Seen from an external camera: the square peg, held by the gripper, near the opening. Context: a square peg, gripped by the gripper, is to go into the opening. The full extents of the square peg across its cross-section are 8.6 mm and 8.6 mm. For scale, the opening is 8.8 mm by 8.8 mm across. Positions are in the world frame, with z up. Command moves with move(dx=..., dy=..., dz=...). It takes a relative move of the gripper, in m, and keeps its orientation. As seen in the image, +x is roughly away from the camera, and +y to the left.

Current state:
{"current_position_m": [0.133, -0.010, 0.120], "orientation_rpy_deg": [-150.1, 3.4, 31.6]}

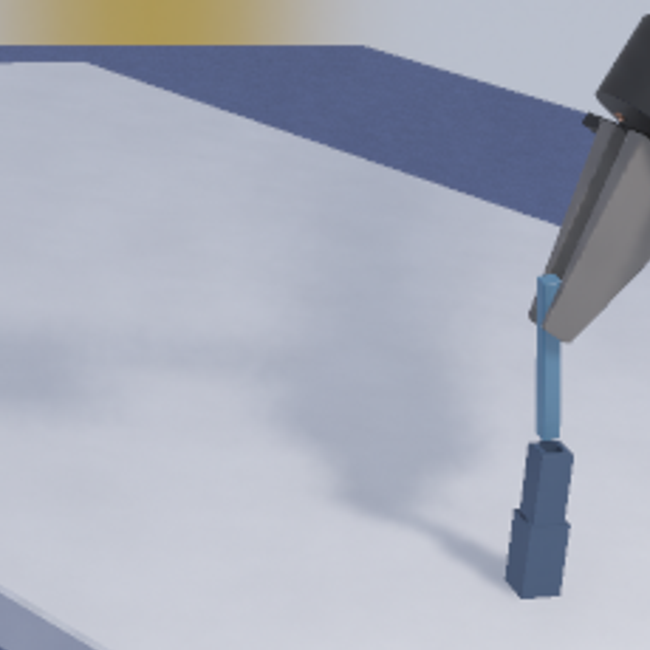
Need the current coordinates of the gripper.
[0.133, -0.010, 0.120]
